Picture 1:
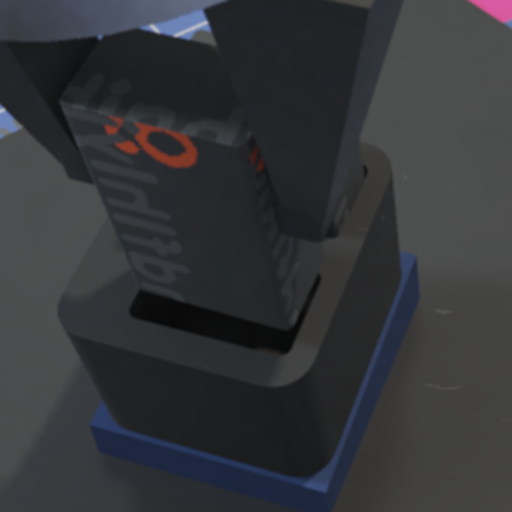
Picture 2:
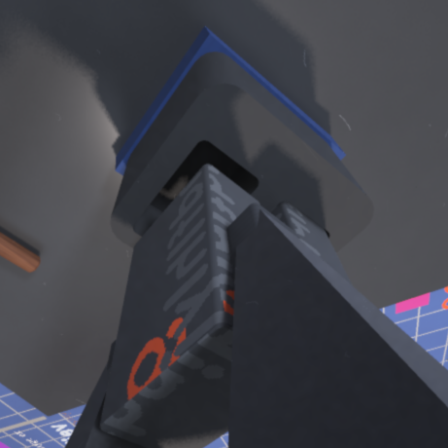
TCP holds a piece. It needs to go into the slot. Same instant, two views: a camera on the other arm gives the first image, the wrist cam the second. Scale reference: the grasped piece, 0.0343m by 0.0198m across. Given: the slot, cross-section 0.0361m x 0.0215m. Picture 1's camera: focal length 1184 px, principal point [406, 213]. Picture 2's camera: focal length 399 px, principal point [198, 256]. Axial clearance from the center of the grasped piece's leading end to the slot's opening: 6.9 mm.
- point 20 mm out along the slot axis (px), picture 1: [208, 238]

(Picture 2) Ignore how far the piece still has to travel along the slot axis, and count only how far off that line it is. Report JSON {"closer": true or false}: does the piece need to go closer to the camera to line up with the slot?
{"closer": true}

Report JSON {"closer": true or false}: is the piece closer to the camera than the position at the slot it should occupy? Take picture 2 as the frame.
{"closer": false}
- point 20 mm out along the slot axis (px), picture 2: [194, 245]
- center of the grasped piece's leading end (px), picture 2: [194, 226]
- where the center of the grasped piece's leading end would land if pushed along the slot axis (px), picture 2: [194, 214]

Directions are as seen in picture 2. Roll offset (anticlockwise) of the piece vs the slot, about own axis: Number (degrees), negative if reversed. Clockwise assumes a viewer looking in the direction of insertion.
-1

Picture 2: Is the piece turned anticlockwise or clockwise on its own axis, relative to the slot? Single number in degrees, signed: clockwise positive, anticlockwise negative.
1
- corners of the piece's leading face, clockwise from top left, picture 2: [206, 161], [262, 203], [184, 279], [131, 247]
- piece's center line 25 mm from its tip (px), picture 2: [196, 284]

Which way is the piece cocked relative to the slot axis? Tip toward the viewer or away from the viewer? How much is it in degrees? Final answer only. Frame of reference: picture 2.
0 degrees
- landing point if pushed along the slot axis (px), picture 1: [237, 289]
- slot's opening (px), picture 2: [193, 206]
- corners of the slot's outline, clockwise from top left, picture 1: [168, 234], [324, 272], [287, 358], [124, 315]
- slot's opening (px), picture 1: [225, 294]
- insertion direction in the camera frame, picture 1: [0.05, 0.60, 0.80]
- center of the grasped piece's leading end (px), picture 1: [231, 271]
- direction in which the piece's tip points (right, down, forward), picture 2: [-0.02, -0.59, 0.80]

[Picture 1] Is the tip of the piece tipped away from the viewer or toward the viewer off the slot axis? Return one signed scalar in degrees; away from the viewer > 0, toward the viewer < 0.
0
